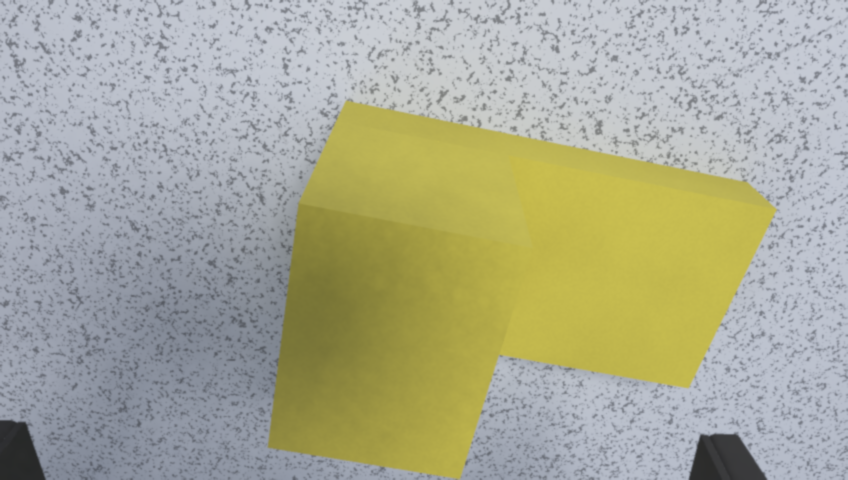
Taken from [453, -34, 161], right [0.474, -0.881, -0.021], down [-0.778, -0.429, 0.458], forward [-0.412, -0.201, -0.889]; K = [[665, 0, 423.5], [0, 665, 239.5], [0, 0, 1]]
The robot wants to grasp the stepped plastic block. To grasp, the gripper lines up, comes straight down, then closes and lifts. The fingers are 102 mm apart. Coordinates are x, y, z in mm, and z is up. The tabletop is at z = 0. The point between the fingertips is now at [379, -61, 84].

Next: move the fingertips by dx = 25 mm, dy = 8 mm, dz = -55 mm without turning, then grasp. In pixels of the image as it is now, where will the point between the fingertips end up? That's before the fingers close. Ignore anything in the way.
[404, 178]

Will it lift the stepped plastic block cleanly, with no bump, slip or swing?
Yes.

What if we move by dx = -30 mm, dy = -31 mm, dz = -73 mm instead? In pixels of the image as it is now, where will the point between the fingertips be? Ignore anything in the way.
[441, 374]

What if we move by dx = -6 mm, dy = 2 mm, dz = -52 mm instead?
[366, 304]

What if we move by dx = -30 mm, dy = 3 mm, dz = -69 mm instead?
[329, 336]

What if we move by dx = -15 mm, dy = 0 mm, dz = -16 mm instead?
[336, 450]

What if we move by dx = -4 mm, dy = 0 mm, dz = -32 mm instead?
[369, 355]
